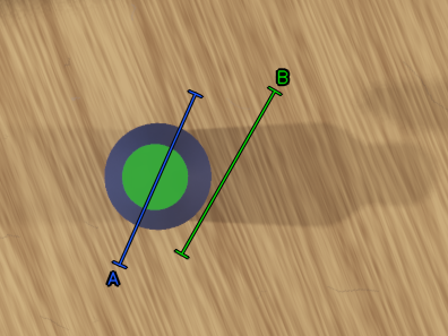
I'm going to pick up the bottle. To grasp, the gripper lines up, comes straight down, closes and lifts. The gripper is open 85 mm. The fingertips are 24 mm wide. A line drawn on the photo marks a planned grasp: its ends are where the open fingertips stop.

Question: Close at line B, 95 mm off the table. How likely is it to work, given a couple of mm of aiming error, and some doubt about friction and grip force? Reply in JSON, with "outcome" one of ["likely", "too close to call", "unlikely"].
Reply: {"outcome": "unlikely"}
